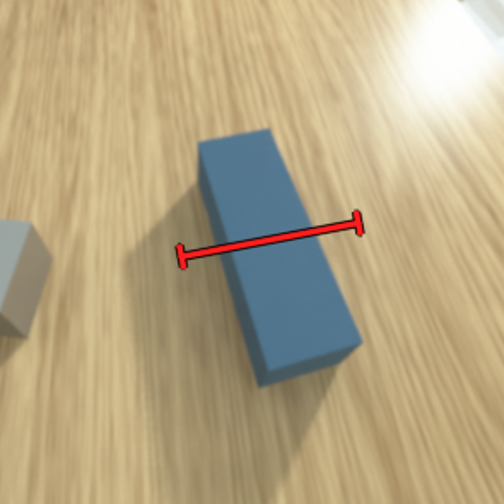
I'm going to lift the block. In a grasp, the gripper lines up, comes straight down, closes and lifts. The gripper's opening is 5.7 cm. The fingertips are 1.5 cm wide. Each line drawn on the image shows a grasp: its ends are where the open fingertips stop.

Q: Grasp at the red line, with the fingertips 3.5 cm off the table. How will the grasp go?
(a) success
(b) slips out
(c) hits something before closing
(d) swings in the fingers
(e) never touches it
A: e
